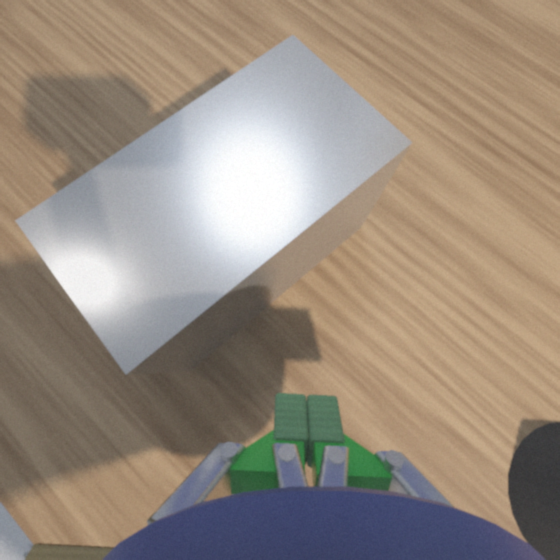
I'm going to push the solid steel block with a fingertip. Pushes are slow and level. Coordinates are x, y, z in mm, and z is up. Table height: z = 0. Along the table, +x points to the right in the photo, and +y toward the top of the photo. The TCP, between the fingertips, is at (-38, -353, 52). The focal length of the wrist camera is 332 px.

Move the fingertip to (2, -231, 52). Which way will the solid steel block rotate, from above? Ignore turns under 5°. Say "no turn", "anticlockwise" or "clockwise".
anticlockwise

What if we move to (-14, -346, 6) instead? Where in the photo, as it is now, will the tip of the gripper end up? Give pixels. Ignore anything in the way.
(348, 379)

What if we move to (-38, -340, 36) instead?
(301, 366)

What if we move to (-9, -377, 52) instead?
(397, 487)

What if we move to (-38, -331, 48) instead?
(302, 340)
